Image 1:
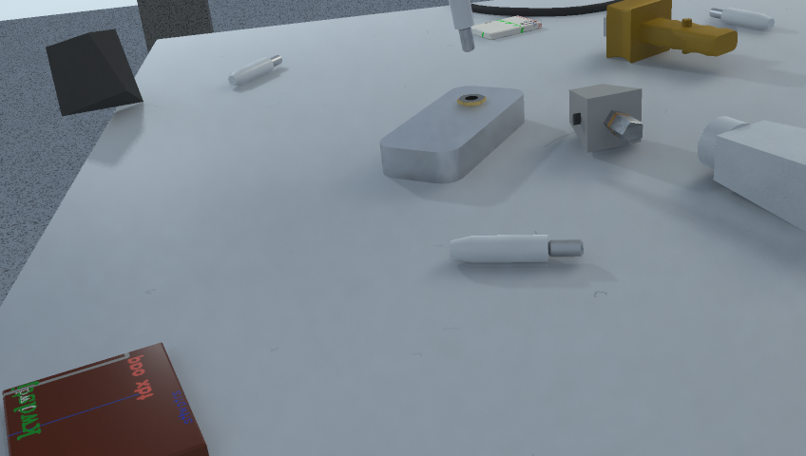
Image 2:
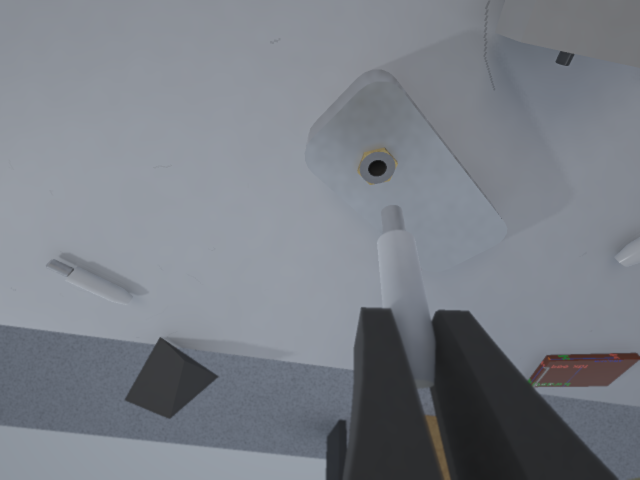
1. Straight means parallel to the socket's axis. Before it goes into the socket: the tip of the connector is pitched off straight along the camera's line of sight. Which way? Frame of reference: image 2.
Toward the lens
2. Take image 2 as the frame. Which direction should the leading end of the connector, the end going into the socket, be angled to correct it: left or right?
left
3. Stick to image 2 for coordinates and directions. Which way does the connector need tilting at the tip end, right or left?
Left
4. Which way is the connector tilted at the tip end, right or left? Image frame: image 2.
Right
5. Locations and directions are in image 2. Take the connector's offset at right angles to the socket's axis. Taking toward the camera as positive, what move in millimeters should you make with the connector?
1 mm
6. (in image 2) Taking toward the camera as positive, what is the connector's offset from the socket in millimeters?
-1 mm
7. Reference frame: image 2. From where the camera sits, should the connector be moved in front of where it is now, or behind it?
in front
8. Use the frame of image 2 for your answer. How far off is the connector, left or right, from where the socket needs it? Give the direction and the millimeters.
1 mm right
